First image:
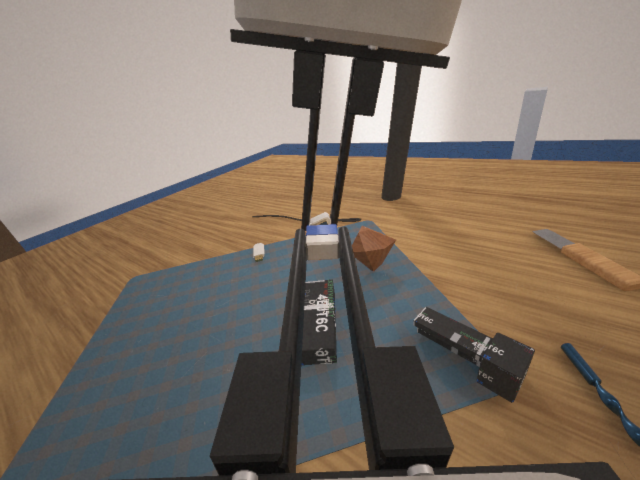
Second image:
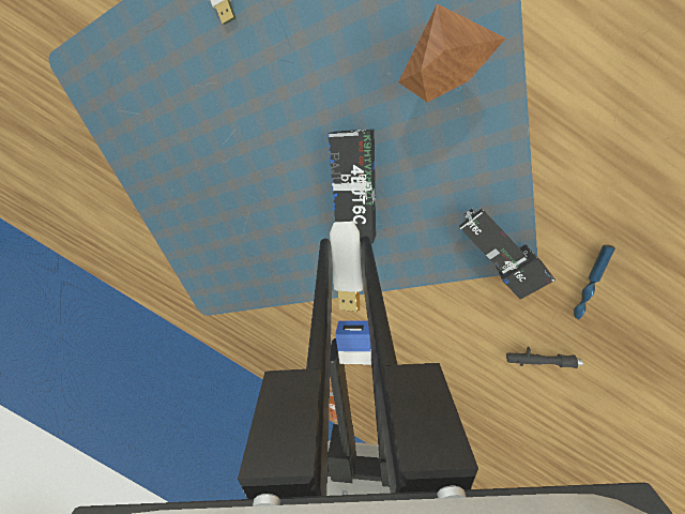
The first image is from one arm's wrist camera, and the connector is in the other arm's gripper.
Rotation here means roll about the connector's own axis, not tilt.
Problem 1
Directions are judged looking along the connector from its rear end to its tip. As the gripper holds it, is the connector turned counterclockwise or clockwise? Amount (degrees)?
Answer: 31 deg clockwise

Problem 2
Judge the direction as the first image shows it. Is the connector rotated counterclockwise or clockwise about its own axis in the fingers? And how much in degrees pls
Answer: 31 deg counterclockwise

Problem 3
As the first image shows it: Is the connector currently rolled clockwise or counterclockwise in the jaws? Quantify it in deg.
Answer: 31 deg counterclockwise

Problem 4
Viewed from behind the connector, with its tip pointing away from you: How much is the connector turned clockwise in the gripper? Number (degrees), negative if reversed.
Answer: 31
